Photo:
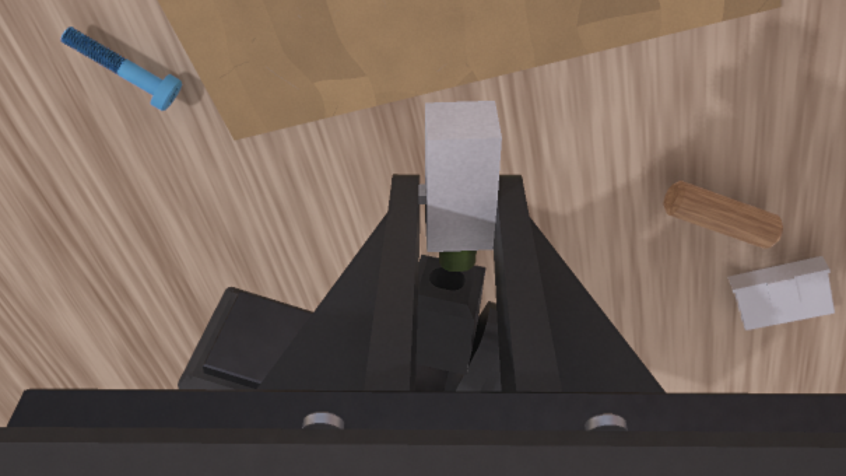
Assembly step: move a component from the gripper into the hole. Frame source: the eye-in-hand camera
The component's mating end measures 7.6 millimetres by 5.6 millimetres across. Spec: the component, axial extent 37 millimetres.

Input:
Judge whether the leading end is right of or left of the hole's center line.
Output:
right
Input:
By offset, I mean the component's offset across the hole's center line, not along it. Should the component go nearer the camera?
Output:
No
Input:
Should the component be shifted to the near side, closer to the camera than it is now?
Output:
No
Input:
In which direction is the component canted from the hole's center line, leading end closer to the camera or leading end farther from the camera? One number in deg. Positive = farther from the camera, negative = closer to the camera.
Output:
3
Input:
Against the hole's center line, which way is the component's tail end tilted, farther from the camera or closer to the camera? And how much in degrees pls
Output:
closer, 3 deg
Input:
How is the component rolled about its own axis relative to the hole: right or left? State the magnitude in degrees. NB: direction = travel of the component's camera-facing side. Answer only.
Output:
right, 16 deg
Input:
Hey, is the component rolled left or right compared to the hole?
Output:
right
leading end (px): [457, 261]
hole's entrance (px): [447, 278]
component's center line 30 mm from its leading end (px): [461, 150]
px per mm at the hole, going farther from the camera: 3.6
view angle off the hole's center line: 40 deg
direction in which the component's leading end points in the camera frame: [0.00, 0.72, 0.70]
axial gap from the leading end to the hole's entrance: 9.3 mm
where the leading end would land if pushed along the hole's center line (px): [454, 290]
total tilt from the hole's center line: 4 deg
